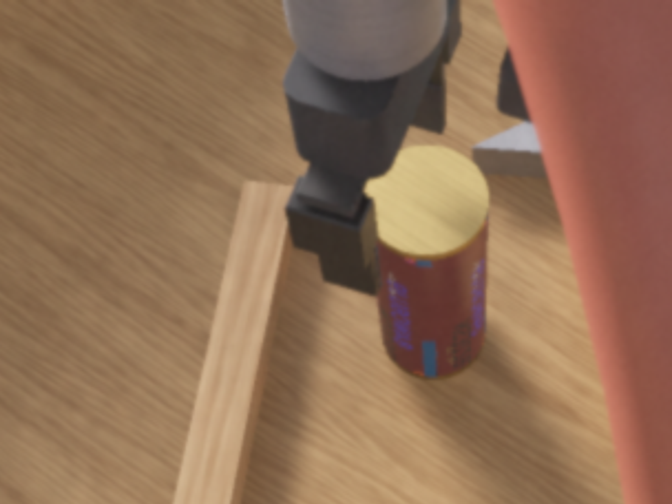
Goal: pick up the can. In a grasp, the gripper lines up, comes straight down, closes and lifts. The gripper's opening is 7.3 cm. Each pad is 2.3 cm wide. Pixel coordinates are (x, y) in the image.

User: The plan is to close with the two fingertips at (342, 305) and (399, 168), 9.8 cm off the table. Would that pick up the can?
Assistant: No
